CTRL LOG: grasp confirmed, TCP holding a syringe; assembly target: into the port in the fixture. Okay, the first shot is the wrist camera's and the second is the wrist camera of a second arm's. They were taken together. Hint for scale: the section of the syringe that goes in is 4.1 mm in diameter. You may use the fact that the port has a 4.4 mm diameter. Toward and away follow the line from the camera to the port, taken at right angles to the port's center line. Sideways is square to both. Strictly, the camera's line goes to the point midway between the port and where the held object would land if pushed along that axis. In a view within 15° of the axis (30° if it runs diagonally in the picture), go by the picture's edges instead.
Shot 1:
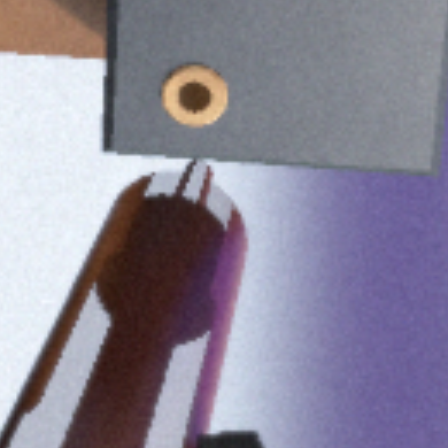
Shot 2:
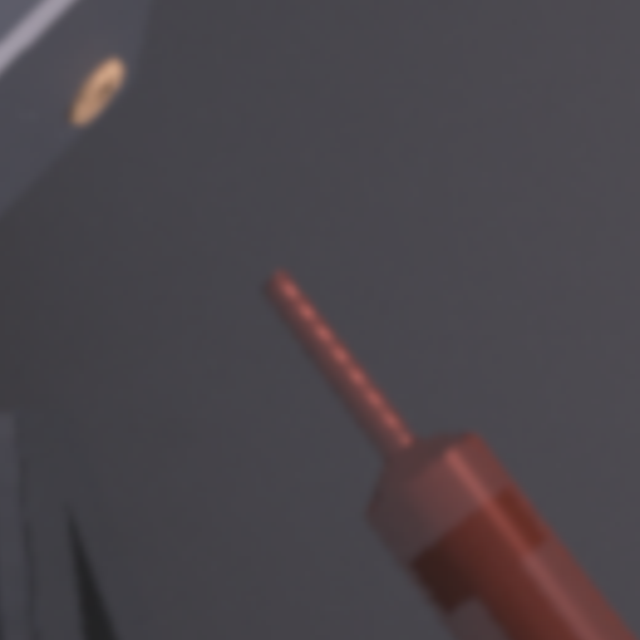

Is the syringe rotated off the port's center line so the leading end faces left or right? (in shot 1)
right
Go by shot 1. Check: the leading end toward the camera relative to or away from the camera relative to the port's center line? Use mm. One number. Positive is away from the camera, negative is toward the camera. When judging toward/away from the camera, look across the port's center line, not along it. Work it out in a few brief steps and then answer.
Shot 1: leading end at (198, 173), port at (194, 97)
Shot 2: leading end at (272, 280), port at (99, 96)
Let g be the gap along the axis, d the offset away from shot 1's camera, and s the offset to the right in shot 1
s ≈ 0.2 mm
In shot 1 it looks 8.5 mm out along the axis: 0.43 g + 0.9 d = 8.5
In shot 2 it looks 25.8 mm out along the axis: 0.97 g + 0.07 d - 0.21 s = 25.8
Solving: g = 26.9 mm, d = -3.4 mm
Final answer: -3.4
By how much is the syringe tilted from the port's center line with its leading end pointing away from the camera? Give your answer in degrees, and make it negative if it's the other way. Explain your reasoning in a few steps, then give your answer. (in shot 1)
If it were straight, the syringe would be seen about 28° from end-on
It's seen about 17° from end-on
Its rear end leans 28 - 17 = 11° toward the camera, so its leading end points away from the camera
Final answer: 11
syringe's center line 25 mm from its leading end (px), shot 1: (173, 244)
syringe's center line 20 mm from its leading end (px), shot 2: (396, 444)
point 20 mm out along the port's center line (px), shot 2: (241, 216)
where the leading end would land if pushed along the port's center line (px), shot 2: (80, 116)
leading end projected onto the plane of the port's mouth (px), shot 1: (194, 73)
